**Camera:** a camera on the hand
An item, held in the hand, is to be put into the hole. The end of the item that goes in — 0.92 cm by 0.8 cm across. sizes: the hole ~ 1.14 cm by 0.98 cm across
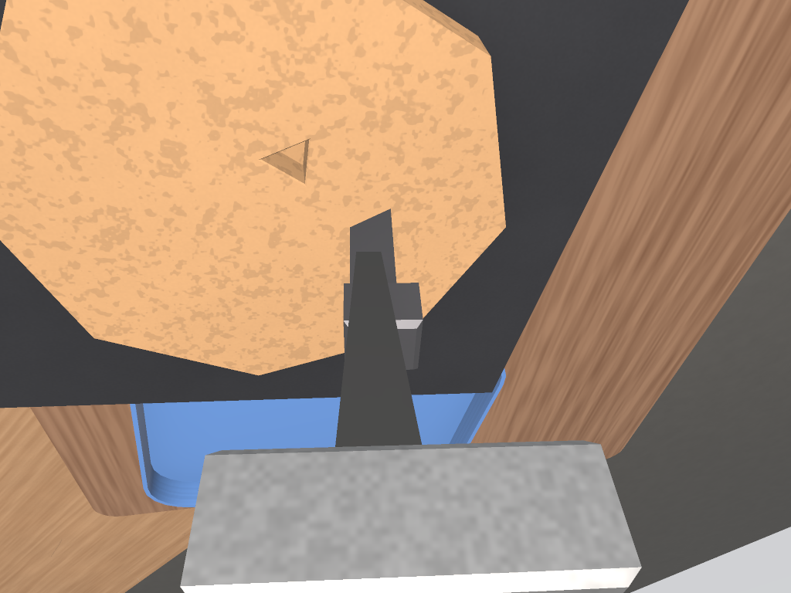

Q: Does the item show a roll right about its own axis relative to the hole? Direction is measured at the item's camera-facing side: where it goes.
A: no
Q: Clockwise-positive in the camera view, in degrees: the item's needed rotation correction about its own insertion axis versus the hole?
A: 8°
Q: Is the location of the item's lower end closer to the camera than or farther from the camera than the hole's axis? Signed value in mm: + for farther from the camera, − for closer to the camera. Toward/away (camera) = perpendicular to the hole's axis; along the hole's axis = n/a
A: 3.6
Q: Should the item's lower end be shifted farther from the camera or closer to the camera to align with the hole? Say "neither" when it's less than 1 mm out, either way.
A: closer
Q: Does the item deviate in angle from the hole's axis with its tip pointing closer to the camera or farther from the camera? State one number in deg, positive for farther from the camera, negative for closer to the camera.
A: 1
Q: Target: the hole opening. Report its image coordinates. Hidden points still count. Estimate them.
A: (291, 162)
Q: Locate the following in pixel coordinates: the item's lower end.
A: (376, 226)
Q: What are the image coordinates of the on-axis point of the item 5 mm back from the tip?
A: (377, 242)
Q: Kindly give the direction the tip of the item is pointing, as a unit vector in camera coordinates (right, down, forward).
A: [-0.05, -0.71, 0.70]
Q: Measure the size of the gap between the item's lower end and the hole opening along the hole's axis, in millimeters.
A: 21.1
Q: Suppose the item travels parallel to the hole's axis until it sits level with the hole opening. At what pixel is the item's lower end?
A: (363, 166)
